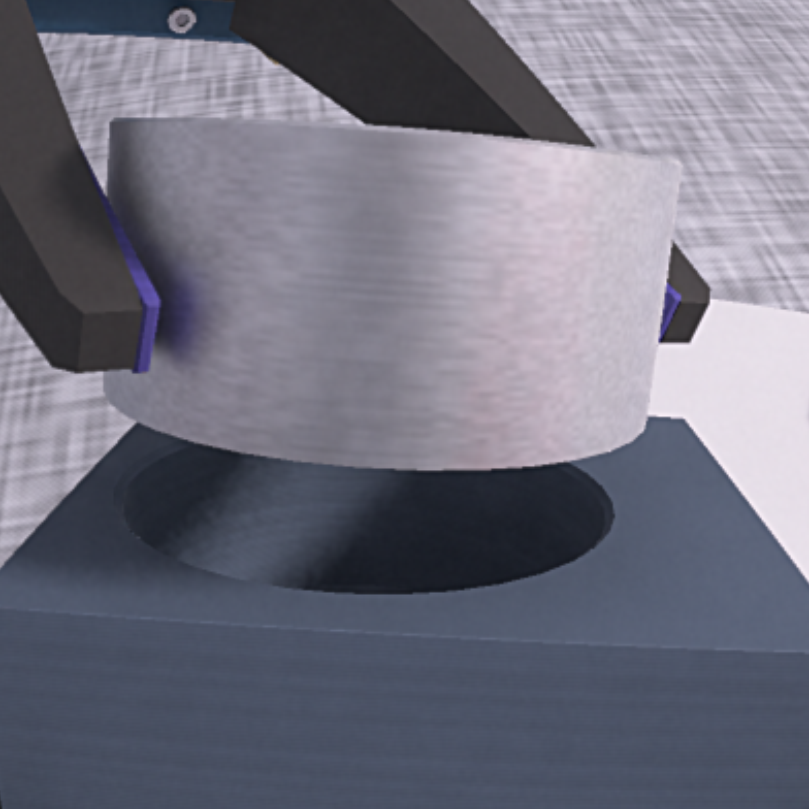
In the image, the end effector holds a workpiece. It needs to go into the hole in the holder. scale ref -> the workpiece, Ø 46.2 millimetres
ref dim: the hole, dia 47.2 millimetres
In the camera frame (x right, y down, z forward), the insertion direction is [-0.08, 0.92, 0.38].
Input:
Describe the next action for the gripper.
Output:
Shift the workpiece 1 mm to the left and 9 mm further from the camera. Then guide it straight in.
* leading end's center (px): (376,384)
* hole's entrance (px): (364,486)
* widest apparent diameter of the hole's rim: 483 px
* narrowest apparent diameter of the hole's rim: 169 px
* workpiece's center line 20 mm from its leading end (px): (395,149)
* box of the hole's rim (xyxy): [122, 419, 606, 590]
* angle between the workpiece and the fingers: 67.5°
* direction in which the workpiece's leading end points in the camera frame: [-0.10, 0.92, 0.37]
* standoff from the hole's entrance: 12 mm
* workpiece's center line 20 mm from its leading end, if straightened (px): (390,149)
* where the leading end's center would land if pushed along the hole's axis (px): (370,520)
